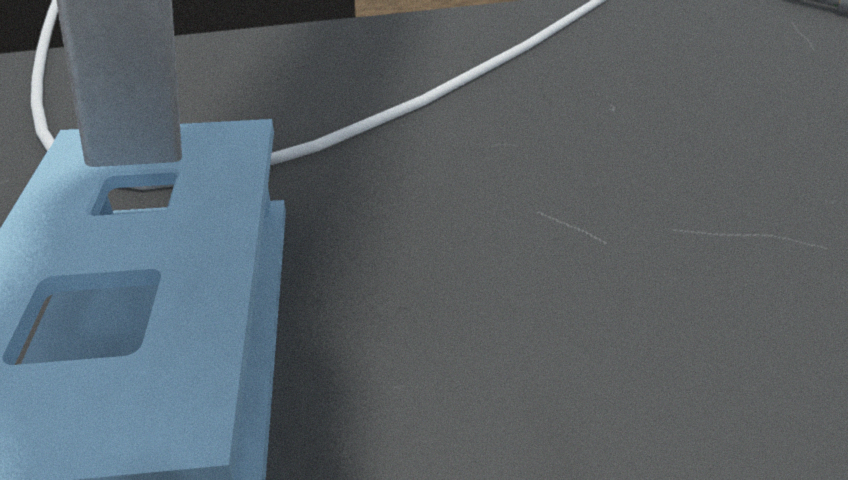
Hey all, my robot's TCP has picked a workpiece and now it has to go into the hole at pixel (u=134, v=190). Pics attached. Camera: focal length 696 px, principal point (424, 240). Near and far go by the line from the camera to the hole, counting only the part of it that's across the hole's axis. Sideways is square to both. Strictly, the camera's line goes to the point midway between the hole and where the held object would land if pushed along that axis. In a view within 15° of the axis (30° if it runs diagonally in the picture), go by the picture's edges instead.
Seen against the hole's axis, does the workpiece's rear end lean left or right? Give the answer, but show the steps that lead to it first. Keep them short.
Tip at (132, 139)
20 mm back along its center line: (119, 32)
If it were straight, that would be at (100, 29)
The difference has a component of 17.8 px right
At about 6.74 px/mm, that's 17.8 / 6.74 = 2.6 mm
Its rear end leans asin(2.6 / 20) = 7° that way, so its tip points left
Final answer: right
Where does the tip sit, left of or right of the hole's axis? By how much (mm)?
right, 2.4 mm
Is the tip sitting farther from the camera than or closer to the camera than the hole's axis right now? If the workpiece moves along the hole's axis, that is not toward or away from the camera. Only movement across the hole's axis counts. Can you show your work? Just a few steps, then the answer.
Tip at (132, 139), hole at (134, 190)
Gap along the axis ≈ 24.2 mm
Pushed straight in, it lands at (163, 247)
Its miss has a component of 61.9 px closer to the camera
Scale that way ≈ 2.64 px/mm
Offset = 61.9 / 2.64 = 23.4 mm
Final answer: closer
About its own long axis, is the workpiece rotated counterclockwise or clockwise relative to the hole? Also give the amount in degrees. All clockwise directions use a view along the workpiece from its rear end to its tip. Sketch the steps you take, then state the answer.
Across its tip, its midline runs from (84, 142) to (178, 137)
Matched to the hole, that would run from (85, 136) to (178, 143)
So it's rolled about 14° counterclockwise
Final answer: counterclockwise, 14°
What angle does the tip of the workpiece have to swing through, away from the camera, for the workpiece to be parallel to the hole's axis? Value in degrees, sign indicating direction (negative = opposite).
-5
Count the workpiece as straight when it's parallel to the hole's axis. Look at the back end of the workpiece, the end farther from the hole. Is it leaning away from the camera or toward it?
Toward it
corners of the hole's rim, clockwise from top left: (105, 173), (177, 169), (165, 209), (87, 214)
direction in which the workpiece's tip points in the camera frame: [-0.16, 0.76, 0.63]
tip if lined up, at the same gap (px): (103, 89)
